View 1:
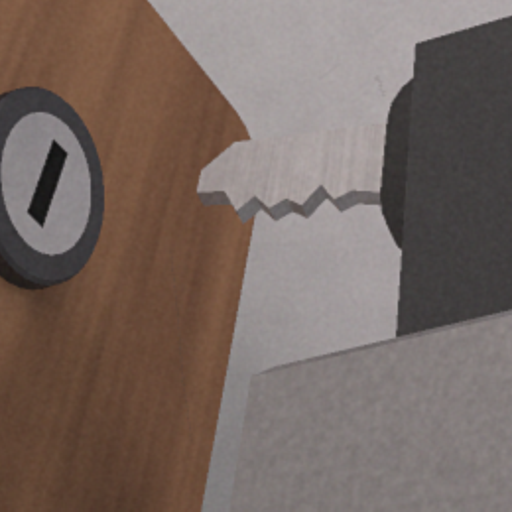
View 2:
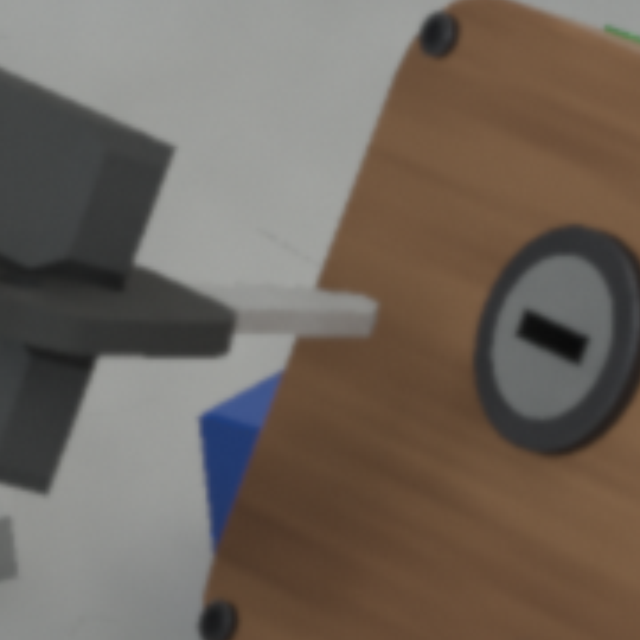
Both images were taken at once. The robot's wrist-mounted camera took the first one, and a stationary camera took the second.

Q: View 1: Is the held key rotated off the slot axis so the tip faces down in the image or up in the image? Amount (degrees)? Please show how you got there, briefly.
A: Tip at (202, 187)
20 mm back along its center line: (394, 164)
If it were straight, that would be at (381, 138)
The difference has a component of 29.1 px down in the image
At about 10.39 px/mm, that's 29.1 / 10.39 = 2.8 mm
Its tail end leans asin(2.8 / 20) = 8° that way, so its tip points up in the image
So: Up, 8°

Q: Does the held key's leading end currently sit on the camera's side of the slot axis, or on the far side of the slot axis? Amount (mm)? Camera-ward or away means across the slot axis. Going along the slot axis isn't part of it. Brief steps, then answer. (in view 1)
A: View 1: tip at (202, 187), slot at (47, 182)
View 2: tip at (366, 311), slot at (552, 337)
Let g be the gap along the axis, d the offset away from view 1's camera, and s the offset downward in view 1
s ≈ 4.8 mm
In view 1 it looks 14.1 mm out along the axis: 0.81 g + 0.58 d - 0.01 s = 14.1
In view 2 it looks 16.1 mm out along the axis: 0.73 g - 0.42 d + 0.54 s = 16.1
Solving: g = 18.0 mm, d = -0.8 mm
So: Camera's side, 0.8 mm

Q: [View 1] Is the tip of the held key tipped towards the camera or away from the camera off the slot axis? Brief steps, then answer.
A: If it were straight, the held key would be seen about 60° from end-on
It's seen about 69° from end-on
Its tail end leans 69 - 60 = 9° away from the camera, so its tip points towards the camera
So: Towards

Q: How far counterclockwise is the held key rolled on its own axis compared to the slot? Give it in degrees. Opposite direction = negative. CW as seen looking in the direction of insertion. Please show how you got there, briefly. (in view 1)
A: Across its tip, its midline runs from (199, 198) to (205, 177)
Matched to the slot, that would run from (199, 198) to (205, 177)
So it's rolled about 0°
So: 0

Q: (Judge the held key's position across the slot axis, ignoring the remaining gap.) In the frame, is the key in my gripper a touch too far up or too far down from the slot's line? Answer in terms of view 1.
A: down

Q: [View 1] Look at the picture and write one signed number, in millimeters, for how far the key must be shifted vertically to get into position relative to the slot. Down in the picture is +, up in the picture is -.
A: -4.8 mm
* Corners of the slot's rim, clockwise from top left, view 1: (52, 138), (67, 153), (42, 228), (26, 212)
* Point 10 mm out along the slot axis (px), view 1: (129, 158)
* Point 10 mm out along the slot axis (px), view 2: (471, 313)
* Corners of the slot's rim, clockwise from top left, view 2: (525, 306), (591, 337), (580, 367), (513, 336)
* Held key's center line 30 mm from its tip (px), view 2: (84, 302)
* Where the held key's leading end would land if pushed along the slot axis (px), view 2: (513, 353)
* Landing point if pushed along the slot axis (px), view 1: (52, 229)

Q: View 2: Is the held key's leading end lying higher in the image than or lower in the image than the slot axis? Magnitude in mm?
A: Lower, 2.3 mm

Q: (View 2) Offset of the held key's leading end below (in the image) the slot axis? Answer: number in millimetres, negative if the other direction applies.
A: 2.3
